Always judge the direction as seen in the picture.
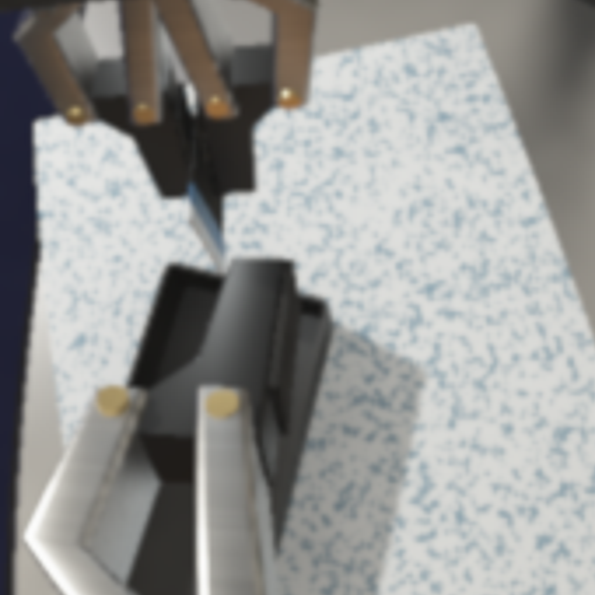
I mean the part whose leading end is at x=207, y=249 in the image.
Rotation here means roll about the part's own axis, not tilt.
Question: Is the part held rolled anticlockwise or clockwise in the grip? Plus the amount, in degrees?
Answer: anticlockwise, 9°
